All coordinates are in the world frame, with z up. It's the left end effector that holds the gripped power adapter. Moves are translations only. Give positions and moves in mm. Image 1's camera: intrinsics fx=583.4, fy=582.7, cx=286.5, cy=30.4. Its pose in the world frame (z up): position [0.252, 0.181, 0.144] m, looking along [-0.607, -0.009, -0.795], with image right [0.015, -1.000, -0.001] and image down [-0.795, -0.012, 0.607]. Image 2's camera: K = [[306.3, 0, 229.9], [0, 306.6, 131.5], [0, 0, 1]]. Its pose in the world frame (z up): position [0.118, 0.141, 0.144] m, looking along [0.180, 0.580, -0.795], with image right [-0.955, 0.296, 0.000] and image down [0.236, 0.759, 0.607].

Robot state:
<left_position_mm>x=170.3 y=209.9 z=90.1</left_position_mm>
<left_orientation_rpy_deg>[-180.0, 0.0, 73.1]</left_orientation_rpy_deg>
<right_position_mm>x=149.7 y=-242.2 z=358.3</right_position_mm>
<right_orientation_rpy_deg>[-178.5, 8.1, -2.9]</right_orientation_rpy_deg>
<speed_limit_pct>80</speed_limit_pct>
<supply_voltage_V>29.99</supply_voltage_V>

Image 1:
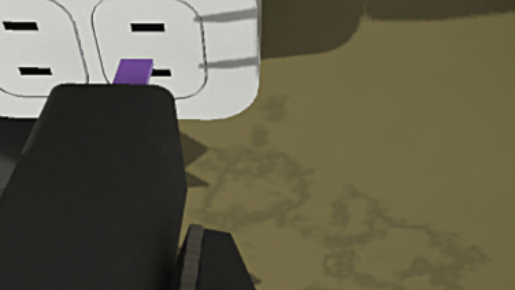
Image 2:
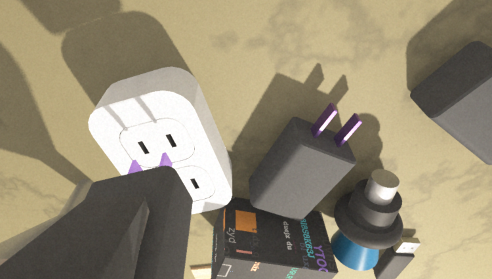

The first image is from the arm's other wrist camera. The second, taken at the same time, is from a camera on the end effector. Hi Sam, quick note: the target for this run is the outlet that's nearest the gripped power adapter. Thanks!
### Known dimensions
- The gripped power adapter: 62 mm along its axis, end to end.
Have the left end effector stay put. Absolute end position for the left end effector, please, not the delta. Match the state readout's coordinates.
x=170.3 y=209.9 z=90.1
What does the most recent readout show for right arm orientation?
[-178.5, 8.1, -2.9]
